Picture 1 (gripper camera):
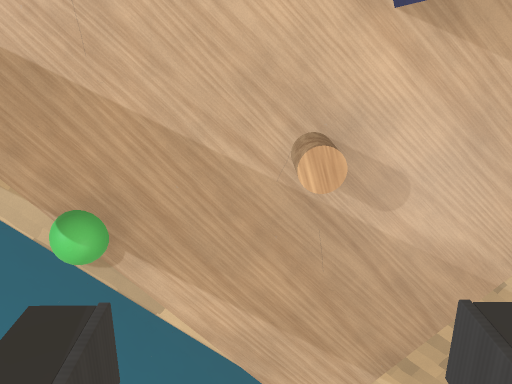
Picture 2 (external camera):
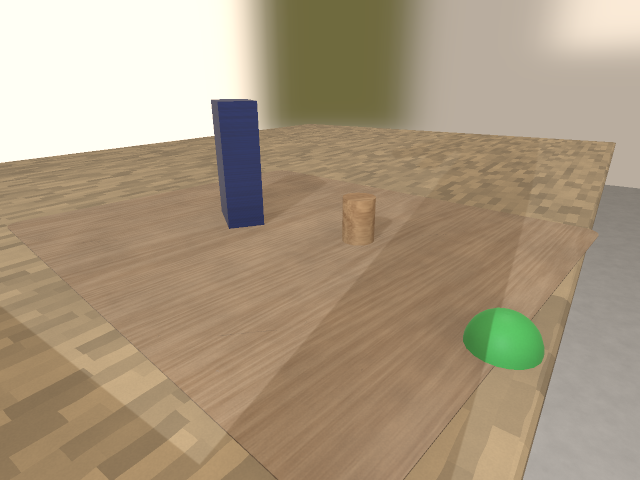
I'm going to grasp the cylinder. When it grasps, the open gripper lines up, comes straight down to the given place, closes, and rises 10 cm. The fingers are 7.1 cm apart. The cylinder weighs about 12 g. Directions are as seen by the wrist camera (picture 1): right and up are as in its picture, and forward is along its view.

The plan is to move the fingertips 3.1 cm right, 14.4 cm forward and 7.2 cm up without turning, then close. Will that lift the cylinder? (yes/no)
no
